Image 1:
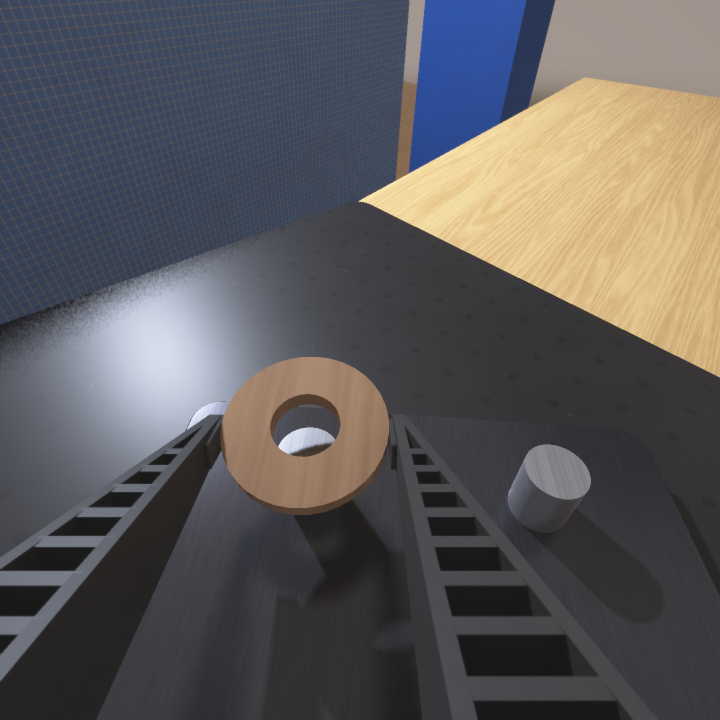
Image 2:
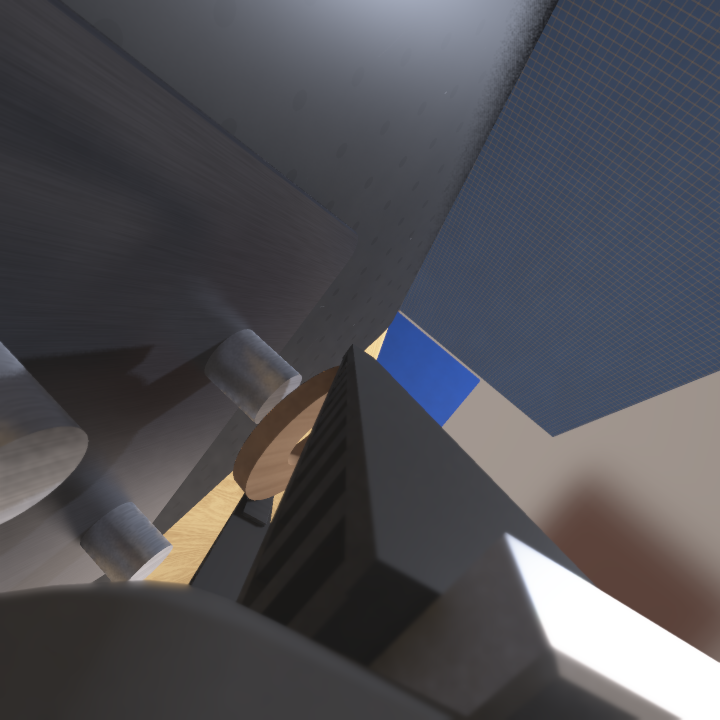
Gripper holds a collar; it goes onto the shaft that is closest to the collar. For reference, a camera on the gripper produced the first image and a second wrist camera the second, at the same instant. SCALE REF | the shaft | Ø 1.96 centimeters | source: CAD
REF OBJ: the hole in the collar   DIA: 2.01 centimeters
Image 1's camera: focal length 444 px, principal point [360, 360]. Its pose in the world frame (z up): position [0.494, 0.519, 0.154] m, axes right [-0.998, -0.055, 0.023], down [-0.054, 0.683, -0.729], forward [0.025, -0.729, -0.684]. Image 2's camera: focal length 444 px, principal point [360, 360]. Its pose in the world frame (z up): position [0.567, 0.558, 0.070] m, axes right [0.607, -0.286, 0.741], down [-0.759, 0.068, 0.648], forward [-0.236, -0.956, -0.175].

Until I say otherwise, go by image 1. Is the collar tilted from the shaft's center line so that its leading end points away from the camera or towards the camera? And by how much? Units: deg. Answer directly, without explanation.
away, 10.4 degrees
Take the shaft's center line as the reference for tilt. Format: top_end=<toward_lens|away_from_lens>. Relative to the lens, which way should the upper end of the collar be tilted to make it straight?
top_end=away_from_lens
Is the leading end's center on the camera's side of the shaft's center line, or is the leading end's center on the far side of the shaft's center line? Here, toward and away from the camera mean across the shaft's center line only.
camera's side
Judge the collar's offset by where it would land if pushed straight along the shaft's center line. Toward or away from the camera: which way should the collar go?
Away from the camera
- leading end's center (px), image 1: [307, 433]
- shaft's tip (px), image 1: [307, 452]
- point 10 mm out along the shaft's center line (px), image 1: [305, 432]
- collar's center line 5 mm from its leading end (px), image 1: [305, 425]
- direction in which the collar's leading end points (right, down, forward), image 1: [0.00, 0.59, 0.81]
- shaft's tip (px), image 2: [278, 399]
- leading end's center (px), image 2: [302, 425]
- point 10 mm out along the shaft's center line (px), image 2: [302, 421]
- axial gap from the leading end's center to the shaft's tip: 11 mm
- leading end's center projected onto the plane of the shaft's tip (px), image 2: [276, 401]
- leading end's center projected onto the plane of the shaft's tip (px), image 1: [309, 454]
